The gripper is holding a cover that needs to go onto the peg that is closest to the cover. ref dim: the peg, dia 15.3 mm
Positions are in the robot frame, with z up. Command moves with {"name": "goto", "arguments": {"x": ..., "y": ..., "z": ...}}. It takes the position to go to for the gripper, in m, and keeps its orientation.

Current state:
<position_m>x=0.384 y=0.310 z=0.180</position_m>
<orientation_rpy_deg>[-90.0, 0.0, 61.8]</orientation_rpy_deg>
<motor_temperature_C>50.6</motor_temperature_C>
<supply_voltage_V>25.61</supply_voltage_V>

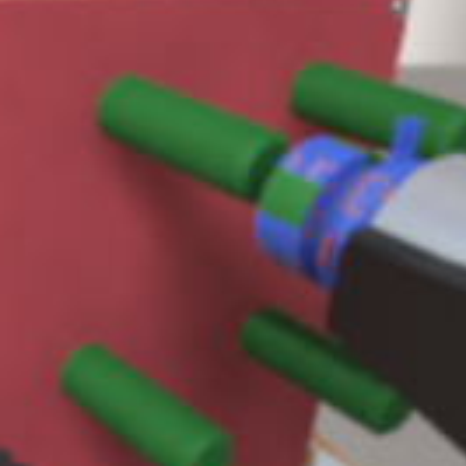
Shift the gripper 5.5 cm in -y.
{"name": "goto", "arguments": {"x": 0.384, "y": 0.255, "z": 0.180}}
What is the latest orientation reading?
[-90.0, 0.0, 61.8]
